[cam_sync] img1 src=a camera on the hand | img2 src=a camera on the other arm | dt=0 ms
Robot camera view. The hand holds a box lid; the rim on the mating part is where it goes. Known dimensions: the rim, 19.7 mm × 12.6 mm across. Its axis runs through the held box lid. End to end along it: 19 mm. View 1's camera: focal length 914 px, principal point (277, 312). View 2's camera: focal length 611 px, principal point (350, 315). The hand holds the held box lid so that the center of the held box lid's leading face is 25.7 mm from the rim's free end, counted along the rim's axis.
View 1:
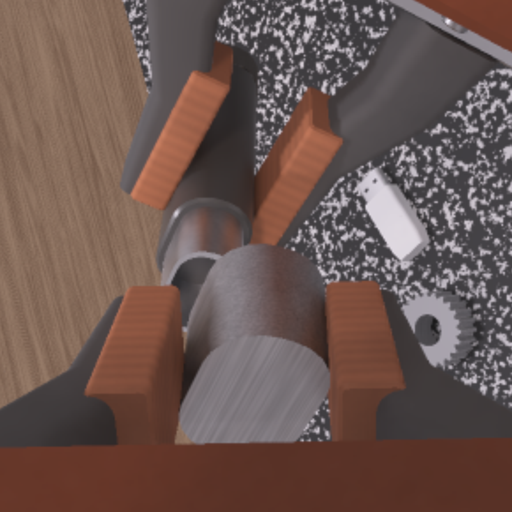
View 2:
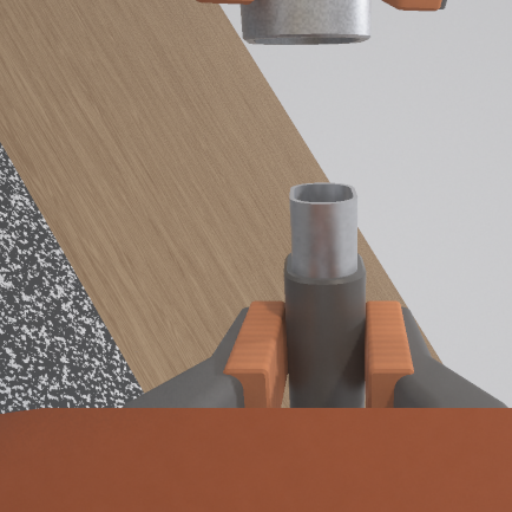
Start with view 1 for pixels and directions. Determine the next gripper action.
Shift the box lid 0.93 cm left and 2.00 cm farther from the camera. Then slide it straight on.
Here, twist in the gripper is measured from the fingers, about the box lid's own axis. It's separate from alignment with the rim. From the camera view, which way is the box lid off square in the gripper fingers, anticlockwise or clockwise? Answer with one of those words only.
clockwise
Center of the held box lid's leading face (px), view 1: (255, 306)
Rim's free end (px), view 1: (198, 294)
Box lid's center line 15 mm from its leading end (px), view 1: (253, 381)
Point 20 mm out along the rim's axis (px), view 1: (190, 371)
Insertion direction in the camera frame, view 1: [0.00, -0.66, 0.75]
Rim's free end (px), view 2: (323, 192)
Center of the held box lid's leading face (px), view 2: (306, 41)
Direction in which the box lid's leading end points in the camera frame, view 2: [0.01, 0.93, 0.37]
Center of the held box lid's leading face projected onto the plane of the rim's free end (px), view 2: (311, 221)
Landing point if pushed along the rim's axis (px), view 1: (258, 207)
